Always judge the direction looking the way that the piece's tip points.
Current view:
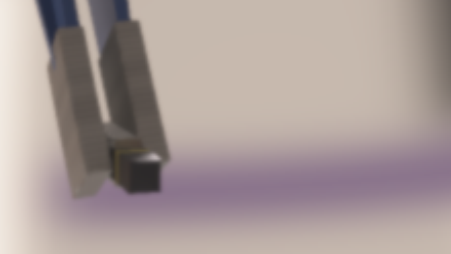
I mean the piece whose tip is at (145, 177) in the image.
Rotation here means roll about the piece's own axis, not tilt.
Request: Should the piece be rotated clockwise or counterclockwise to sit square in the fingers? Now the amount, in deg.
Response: clockwise, 6.3°

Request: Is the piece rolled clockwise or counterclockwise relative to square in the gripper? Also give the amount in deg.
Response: counterclockwise, 6.3°
